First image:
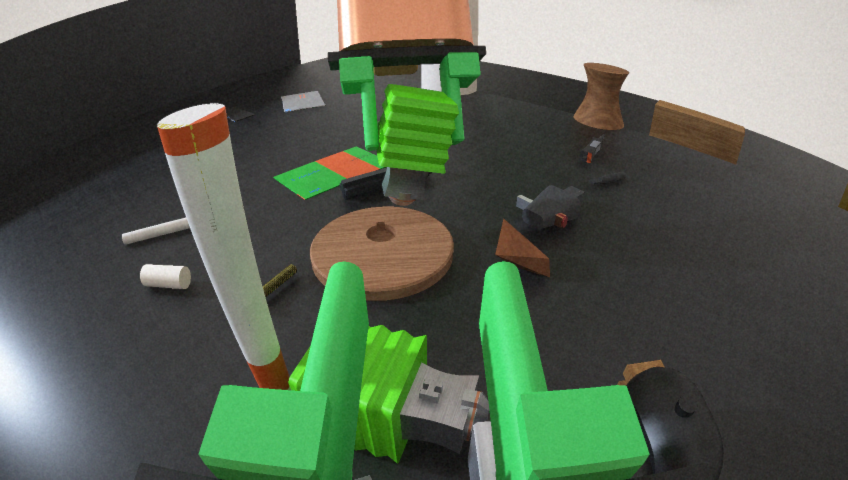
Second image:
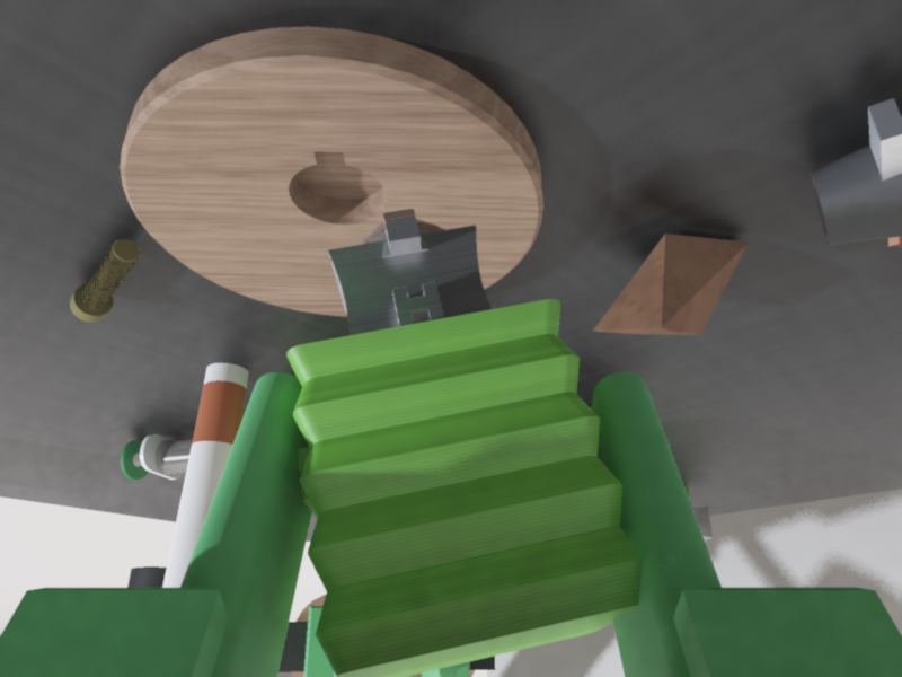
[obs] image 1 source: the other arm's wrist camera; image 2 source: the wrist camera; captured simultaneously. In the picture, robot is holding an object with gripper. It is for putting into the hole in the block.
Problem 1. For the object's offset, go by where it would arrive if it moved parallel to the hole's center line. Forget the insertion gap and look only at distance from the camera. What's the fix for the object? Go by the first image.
Move it toward the camera.
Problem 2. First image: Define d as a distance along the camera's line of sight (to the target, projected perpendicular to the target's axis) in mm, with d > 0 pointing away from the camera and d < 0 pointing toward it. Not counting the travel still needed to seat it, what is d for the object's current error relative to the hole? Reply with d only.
9.0
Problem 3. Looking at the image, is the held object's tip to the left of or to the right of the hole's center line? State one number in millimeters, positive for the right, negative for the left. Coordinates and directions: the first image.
12.7
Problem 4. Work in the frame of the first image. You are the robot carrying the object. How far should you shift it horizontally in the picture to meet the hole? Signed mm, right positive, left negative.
-12.7 mm
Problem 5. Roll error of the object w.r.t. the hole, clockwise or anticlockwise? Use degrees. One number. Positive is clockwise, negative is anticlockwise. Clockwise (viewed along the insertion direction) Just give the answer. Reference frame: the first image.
-1
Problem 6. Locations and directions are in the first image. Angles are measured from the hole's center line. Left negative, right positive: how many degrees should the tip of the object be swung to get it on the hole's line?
12°
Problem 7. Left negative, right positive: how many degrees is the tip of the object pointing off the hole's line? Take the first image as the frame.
-12°
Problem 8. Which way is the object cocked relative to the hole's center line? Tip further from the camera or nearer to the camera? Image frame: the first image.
nearer
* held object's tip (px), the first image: (400, 201)
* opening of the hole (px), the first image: (381, 232)
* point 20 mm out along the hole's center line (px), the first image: (379, 203)
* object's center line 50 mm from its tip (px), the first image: (416, 121)
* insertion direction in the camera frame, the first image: [0.01, 0.82, 0.57]
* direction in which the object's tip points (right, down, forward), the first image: [-0.19, 0.85, 0.49]
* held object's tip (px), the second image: (400, 239)
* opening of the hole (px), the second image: (337, 195)
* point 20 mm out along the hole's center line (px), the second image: (329, 284)
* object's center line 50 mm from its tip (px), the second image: (461, 525)
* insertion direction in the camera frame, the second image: [0.00, -0.90, 0.44]
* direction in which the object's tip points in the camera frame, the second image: [-0.21, -0.86, 0.47]
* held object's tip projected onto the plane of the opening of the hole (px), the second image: (402, 167)
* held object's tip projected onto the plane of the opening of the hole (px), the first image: (401, 223)
